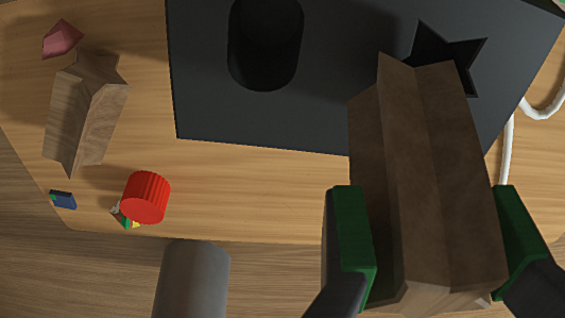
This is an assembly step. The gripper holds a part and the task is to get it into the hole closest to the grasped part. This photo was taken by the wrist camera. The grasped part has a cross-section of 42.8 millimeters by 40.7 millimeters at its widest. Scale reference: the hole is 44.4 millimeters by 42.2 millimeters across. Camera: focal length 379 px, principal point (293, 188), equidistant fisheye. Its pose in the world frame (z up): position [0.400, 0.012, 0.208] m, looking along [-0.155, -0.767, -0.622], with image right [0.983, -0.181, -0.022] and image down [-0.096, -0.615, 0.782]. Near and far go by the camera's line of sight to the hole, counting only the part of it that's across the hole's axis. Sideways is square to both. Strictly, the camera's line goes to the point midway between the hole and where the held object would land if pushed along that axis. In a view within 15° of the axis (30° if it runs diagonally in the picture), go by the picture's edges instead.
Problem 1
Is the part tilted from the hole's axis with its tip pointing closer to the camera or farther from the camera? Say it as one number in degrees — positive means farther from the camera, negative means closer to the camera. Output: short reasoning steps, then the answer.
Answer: If it were straight, the part would be seen about 39° from end-on
It's seen about 45° from end-on
Its back end leans 45 - 39 = 6° farther from the camera, so its tip points closer to the camera
Answer: -6

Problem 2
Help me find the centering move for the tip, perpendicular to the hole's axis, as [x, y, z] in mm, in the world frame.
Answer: [14.1, 1.5, 0.0]

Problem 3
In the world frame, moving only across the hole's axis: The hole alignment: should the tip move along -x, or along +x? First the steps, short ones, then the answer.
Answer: Move right ≈ 13.8 mm, along [0.94, 0.33, 0.00]
Move farther from the camera ≈ 3.3 mm, along [0.33, -0.94, 0.00]
x: 13.8 × 0.94 + 3.3 × 0.33 = 14.1 mm
Answer: +x

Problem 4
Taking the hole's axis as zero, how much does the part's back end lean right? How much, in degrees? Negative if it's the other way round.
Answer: -5

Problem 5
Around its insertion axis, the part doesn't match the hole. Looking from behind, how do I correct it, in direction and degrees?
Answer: Clockwise by 7°

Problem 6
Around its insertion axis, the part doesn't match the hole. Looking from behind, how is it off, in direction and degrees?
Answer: Counter-clockwise by 7°

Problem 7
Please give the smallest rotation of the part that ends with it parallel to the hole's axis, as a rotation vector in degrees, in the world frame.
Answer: [-6, 3, 0]

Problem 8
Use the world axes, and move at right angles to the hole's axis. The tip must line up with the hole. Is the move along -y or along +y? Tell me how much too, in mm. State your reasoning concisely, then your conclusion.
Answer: Move right ≈ 13.8 mm, along [0.94, 0.33, 0.00]
Move farther from the camera ≈ 3.3 mm, along [0.33, -0.94, 0.00]
y: 13.8 × 0.33 + 3.3 × -0.94 = 1.5 mm
Answer: +y, 1.5 mm
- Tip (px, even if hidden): (405, 90)
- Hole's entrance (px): (435, 71)
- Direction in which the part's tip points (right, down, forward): [0.06, -0.85, 0.52]
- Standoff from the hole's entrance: 8.8 mm
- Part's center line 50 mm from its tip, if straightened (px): (436, 198)
